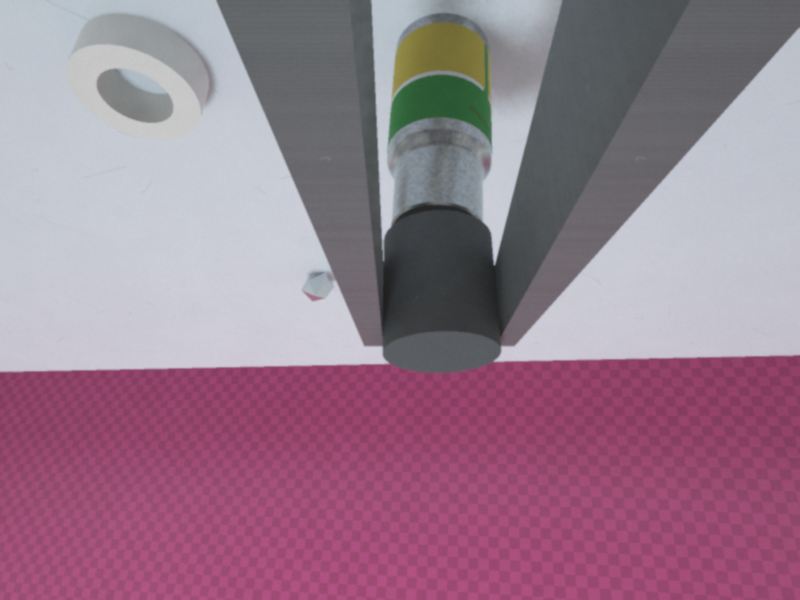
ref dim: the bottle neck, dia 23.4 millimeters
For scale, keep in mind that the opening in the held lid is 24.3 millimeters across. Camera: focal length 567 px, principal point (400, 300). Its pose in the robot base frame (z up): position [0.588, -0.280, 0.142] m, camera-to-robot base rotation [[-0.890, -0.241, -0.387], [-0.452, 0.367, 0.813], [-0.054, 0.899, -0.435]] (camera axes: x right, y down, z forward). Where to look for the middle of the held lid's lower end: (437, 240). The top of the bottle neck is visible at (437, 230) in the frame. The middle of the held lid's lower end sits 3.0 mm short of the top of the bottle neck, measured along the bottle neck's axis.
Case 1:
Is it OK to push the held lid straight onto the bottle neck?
Not yet. Tilt the held lid's rear end 3 degrees left, pivoting on its leading end. Then guide it straight on.

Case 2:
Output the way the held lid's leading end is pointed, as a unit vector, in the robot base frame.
[0.05, 0.02, -1.00]

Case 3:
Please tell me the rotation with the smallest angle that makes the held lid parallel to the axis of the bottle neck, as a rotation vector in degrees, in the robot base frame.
[-1, 3, 0]

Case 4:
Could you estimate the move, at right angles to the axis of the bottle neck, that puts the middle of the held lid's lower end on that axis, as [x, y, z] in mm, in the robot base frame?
[0.2, 0.1, 0.0]
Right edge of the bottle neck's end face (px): (481, 231)
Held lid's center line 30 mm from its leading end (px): (441, 352)
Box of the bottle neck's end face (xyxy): [392, 204, 481, 253]
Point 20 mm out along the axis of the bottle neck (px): (434, 301)
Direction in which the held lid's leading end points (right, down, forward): [0.00, -0.90, 0.44]
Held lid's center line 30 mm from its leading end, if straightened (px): (434, 352)
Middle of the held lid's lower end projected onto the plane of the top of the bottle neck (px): (437, 230)
